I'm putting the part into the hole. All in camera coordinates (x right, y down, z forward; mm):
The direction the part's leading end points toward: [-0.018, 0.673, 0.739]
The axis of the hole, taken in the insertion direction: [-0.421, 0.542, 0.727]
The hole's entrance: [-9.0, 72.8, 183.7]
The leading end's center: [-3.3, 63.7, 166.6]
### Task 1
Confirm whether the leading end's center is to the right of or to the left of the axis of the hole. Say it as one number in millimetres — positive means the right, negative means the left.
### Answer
-2.9
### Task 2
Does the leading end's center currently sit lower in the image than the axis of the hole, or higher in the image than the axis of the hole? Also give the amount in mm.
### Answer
Lower, 2.9 mm
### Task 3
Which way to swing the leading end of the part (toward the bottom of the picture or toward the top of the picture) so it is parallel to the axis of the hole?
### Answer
Up
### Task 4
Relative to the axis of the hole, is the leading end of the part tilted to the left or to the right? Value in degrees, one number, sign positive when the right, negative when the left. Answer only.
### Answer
23.7
